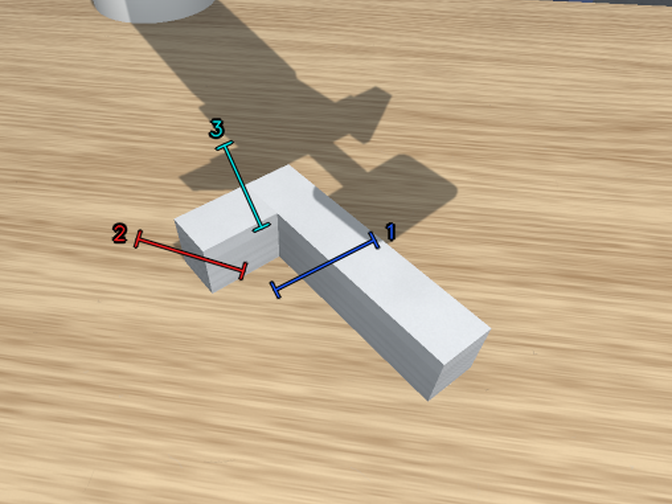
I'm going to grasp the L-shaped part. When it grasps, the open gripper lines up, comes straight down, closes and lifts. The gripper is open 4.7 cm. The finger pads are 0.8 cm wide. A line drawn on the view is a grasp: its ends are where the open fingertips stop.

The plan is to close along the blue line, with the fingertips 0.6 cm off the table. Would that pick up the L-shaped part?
Yes
